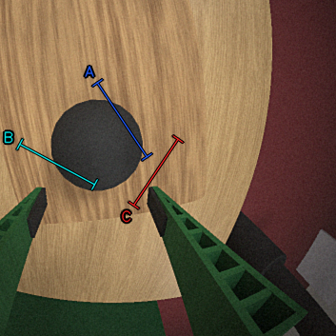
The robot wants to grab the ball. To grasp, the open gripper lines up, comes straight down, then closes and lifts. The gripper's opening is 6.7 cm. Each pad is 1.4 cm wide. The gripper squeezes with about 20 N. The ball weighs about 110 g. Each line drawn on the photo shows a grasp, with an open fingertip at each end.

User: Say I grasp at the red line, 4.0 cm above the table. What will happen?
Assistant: The fingers miss it, and close on air.
